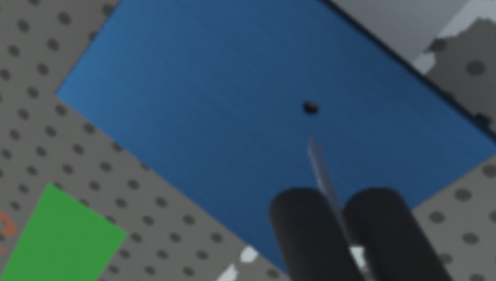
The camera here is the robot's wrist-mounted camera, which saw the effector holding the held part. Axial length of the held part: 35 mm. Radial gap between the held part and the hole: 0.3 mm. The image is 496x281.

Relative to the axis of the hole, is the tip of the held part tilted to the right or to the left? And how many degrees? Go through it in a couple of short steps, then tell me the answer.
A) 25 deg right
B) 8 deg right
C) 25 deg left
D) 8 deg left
Tip at [310, 136]
20 mm back along its center line: [332, 200]
If it were straight, that would be at [284, 195]
The difference has a component of 45.6 px to the right
At about 5.34 px/mm, that's 45.6 / 5.34 = 8.5 mm
Its back end leans asin(8.5 / 20) = 25° that way, so its tip points to the left
So: C

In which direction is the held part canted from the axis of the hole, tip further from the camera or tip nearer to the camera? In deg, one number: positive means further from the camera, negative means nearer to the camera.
5
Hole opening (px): [310, 109]
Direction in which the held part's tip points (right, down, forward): [0.00, -0.67, 0.74]
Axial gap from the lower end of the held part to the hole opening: 10.7 mm
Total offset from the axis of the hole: 2.9 mm
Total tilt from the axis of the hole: 26 deg
